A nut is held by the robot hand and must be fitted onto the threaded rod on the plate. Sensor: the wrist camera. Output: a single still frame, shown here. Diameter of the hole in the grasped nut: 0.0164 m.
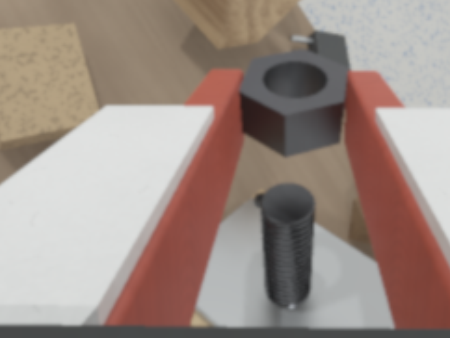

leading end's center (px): [294, 120]
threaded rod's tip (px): [287, 201]
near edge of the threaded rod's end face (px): [287, 222]
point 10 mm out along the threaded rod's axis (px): [287, 176]
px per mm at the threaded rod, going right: 3.5
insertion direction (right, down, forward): [-0.01, 0.81, 0.58]
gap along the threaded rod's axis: 23 mm
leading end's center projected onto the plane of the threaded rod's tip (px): [294, 180]
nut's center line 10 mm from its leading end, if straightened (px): [295, 90]
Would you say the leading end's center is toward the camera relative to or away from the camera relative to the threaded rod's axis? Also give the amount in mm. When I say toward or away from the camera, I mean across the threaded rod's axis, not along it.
away, 8 mm
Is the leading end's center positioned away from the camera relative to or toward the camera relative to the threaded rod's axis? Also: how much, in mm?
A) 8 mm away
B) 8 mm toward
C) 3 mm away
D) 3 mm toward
A
